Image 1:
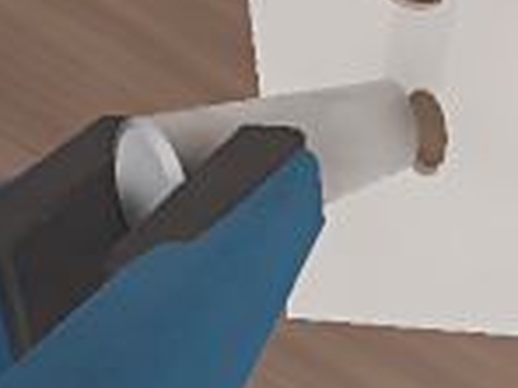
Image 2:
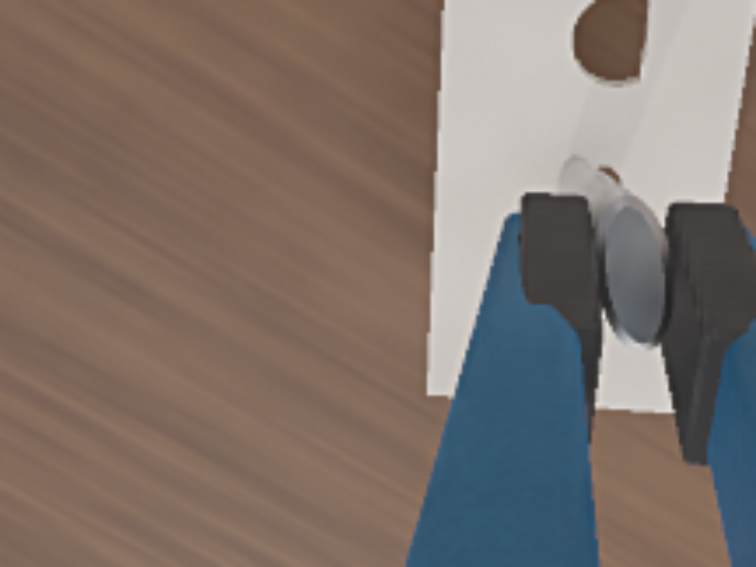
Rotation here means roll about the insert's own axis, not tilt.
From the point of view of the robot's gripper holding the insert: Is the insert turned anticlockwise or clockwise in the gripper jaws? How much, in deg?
Anticlockwise, 12°
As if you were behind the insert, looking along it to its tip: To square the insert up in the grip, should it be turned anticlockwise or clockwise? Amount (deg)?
Clockwise, 12°
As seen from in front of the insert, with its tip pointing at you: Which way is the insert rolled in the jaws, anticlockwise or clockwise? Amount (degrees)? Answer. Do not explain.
Clockwise, 12°
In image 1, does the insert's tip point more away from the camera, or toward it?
Away
